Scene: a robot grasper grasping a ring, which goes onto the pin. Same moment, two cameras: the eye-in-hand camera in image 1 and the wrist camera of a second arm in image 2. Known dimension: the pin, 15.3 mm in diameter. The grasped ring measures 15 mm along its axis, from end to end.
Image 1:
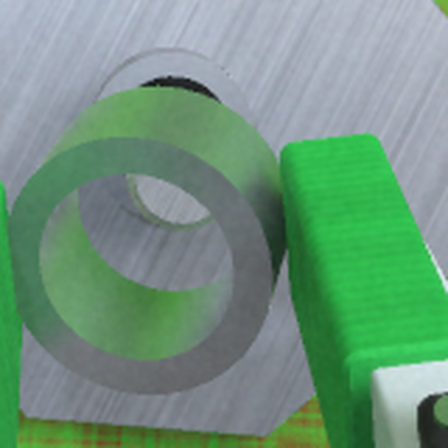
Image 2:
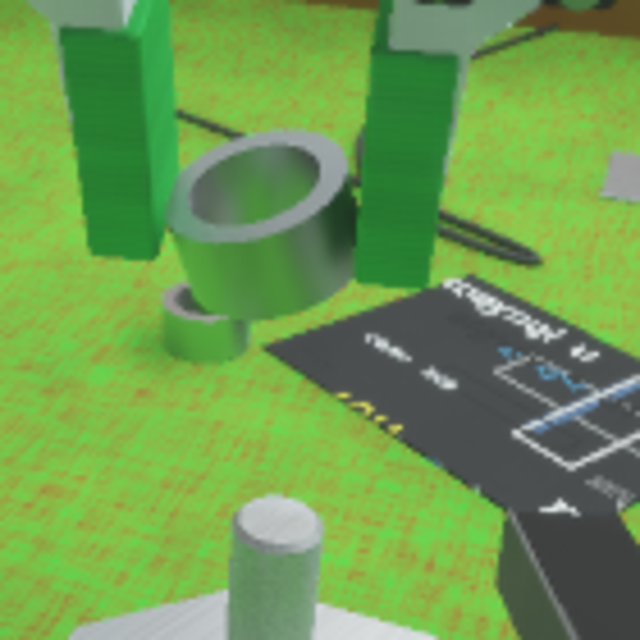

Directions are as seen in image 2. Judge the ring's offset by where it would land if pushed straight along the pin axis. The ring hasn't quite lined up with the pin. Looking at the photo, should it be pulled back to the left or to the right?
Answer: It should be pulled back to the right.
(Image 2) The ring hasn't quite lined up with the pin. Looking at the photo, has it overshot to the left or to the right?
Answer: It has overshot to the left.
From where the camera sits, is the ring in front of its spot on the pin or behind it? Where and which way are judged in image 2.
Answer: behind
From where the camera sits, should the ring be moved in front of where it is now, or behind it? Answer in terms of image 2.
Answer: in front
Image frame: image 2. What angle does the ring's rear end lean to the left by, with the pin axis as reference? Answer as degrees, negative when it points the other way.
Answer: +16
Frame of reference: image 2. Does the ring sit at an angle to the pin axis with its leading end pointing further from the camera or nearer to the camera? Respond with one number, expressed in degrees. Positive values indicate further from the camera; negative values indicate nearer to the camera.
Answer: +12
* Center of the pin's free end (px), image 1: [182, 176]
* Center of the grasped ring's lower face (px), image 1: [166, 205]
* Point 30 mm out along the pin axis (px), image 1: [193, 214]
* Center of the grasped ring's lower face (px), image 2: [277, 262]
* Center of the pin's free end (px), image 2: [277, 519]
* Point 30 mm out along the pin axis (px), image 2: [289, 362]
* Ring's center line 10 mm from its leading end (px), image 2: [261, 209]
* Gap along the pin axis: 45 mm
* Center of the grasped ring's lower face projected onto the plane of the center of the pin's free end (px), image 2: [262, 502]
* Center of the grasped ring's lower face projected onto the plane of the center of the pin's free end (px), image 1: [156, 150]
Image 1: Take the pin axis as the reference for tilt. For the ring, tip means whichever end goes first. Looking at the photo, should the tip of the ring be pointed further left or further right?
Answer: It should be pointed further left.
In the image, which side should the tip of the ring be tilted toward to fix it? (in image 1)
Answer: Left
